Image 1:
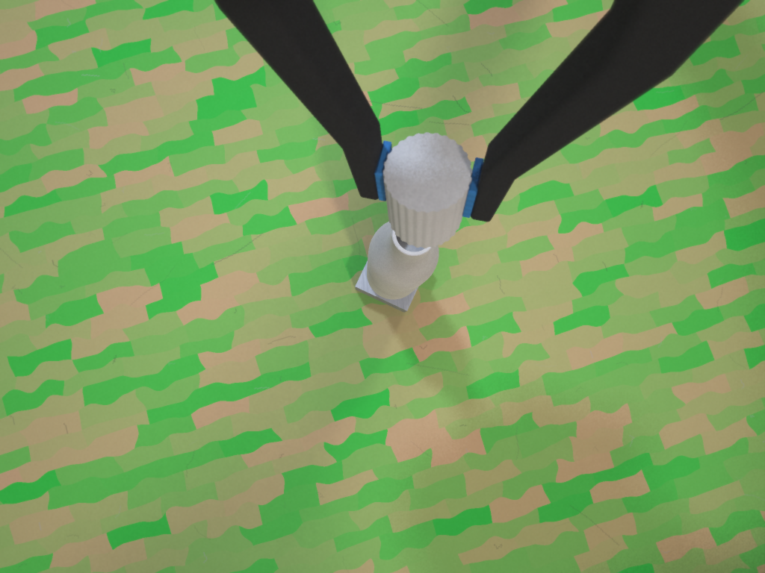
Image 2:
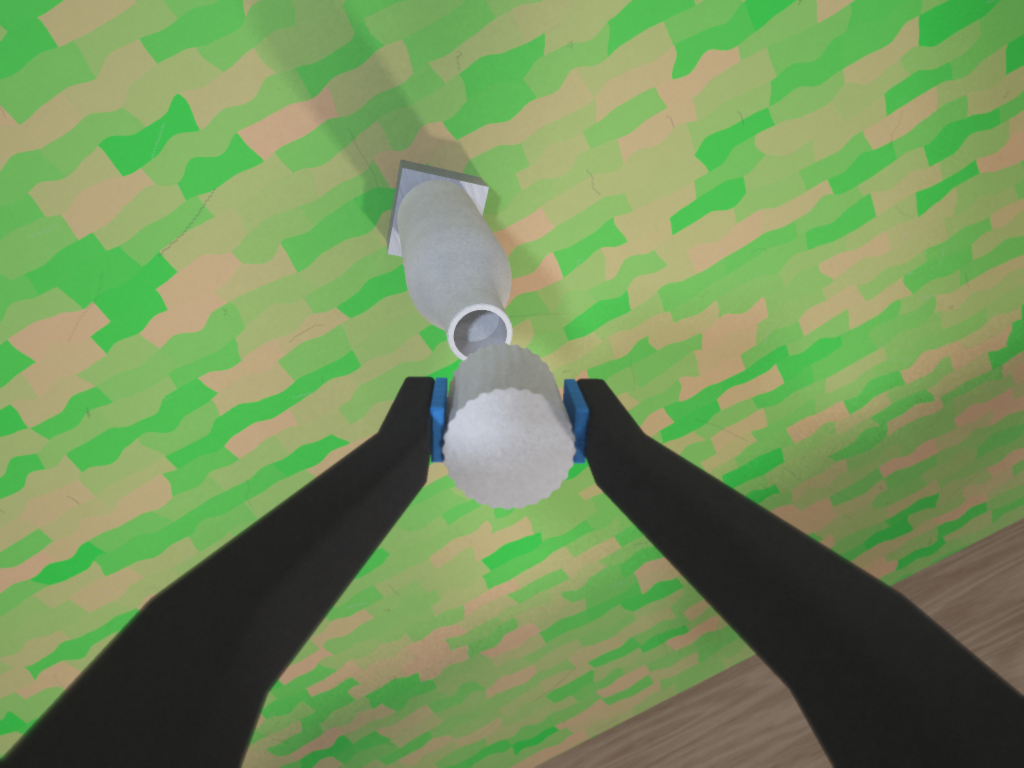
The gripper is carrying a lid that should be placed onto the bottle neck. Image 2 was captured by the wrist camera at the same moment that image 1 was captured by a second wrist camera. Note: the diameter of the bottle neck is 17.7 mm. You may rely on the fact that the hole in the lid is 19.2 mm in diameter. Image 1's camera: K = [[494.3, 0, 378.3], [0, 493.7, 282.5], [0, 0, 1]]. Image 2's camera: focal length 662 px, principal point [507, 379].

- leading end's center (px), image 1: [425, 213]
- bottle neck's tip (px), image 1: [414, 233]
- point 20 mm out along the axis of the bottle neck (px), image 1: [420, 222]
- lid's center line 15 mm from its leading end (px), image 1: [426, 193]
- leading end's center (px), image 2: [502, 395]
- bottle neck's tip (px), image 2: [480, 335]
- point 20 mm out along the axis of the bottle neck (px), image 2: [492, 367]
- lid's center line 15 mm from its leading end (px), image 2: [505, 421]
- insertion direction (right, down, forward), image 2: [-0.18, -0.45, 0.87]
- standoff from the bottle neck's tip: 34.1 mm
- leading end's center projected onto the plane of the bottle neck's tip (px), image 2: [480, 335]
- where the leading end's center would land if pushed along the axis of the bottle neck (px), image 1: [414, 234]
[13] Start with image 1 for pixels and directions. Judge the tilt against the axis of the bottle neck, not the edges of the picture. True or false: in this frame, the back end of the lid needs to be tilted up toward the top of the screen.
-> False
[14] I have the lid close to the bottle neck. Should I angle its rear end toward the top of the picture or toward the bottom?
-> Bottom
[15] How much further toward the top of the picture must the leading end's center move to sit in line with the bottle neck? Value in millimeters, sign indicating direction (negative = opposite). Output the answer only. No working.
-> 0.1
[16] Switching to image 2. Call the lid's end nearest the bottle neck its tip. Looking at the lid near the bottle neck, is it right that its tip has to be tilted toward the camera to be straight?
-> Yes
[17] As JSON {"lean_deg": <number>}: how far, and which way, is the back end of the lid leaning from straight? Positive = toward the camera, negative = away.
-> {"lean_deg": 10}
